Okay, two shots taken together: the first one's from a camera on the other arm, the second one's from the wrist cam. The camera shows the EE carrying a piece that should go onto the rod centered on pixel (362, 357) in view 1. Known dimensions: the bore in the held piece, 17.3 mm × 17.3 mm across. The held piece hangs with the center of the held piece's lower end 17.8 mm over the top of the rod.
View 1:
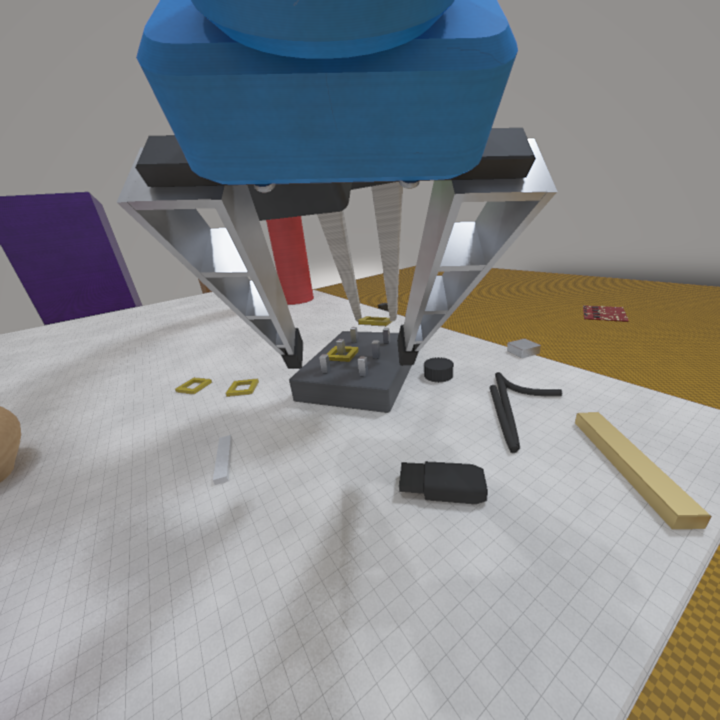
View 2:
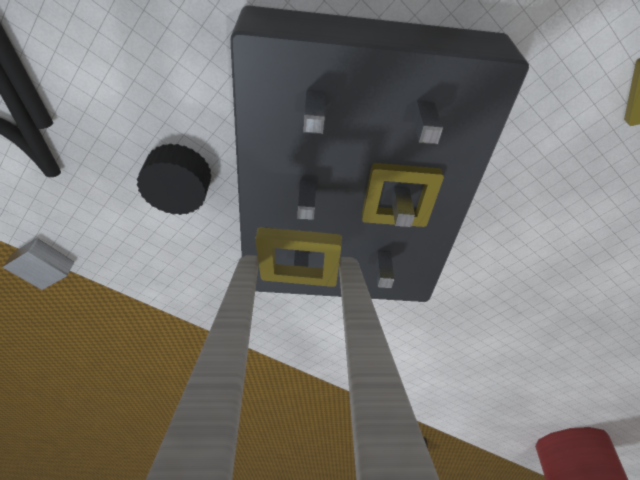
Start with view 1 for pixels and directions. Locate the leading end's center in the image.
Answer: [375, 323]

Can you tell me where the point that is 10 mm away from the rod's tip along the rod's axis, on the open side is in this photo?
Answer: [361, 347]

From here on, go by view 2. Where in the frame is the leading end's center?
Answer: [299, 253]

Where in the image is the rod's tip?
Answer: [313, 125]

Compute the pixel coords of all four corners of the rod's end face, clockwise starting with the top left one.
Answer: [306, 118], [321, 120], [320, 133], [305, 131]

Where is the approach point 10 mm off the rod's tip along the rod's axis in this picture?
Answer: [312, 143]

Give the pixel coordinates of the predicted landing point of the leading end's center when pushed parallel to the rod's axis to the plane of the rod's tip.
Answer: [301, 218]

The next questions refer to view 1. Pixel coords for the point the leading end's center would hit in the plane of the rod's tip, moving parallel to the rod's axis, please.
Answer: [377, 340]

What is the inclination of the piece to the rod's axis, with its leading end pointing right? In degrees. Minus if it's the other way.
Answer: -7

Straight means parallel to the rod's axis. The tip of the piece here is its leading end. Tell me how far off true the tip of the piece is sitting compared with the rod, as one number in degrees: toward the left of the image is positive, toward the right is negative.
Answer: 7°

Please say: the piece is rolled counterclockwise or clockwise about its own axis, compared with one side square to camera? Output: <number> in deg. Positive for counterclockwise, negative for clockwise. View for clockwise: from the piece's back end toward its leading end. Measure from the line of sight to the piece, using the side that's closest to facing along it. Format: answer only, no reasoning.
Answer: -15

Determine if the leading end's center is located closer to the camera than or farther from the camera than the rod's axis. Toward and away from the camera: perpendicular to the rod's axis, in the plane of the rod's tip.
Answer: farther

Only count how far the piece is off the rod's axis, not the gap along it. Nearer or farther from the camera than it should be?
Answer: farther

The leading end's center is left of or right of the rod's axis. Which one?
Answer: right

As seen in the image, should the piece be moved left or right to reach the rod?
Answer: Left

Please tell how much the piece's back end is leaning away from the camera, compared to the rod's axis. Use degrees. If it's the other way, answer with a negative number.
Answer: +8

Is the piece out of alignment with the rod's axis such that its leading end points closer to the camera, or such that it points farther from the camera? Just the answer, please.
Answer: closer

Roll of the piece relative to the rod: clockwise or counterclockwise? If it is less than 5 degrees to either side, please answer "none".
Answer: none
